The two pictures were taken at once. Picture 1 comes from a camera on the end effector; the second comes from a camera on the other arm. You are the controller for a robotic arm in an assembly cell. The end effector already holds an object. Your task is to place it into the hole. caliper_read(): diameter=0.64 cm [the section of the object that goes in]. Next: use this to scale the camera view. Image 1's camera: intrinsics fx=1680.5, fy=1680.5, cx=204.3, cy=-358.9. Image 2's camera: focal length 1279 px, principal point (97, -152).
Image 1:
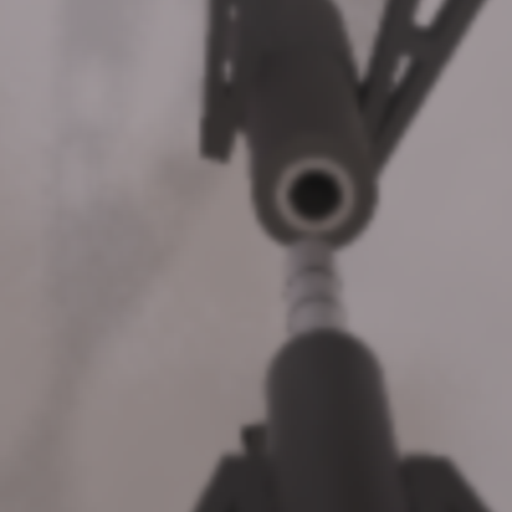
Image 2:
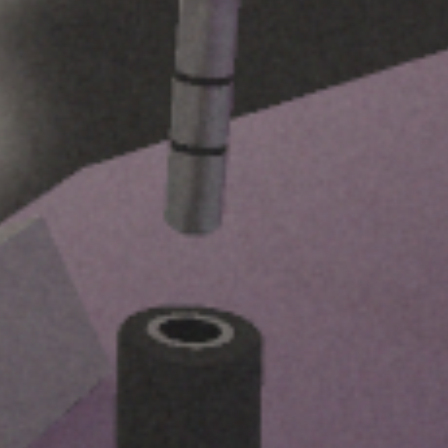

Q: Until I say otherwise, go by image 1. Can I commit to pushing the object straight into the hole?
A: Not yet. Swing the object's tail end 3.6 degrees away from the camera, pivoting on its tip. Move the object 1.8 mm right and 3.4 mm toward the camera. Then guide it straight in.

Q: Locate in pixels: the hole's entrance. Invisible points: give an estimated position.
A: (315, 195)

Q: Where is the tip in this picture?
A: (310, 261)

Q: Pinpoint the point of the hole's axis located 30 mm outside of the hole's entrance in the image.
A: (337, 319)

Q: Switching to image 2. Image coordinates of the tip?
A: (192, 228)

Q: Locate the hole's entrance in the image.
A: (190, 330)

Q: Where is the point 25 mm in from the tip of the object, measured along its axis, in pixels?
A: (209, 1)

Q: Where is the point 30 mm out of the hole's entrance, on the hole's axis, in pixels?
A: (198, 48)

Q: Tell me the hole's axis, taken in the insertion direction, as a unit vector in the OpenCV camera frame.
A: [-0.03, 1.00, 0.01]

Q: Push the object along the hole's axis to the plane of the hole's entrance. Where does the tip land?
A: (190, 316)

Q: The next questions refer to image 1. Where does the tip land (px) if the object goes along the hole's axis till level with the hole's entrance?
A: (304, 224)
